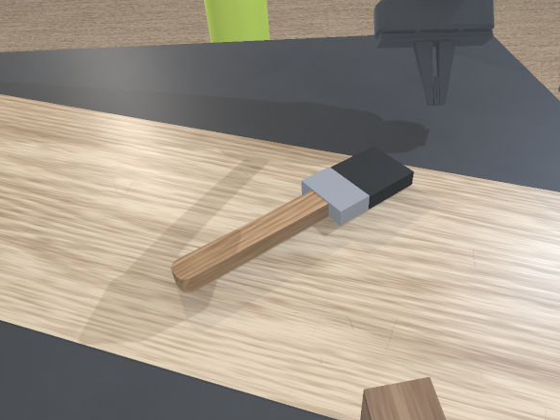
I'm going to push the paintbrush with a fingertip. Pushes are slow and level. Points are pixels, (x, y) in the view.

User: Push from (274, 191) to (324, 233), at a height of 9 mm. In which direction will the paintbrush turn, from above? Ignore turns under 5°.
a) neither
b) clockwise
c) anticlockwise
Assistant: c
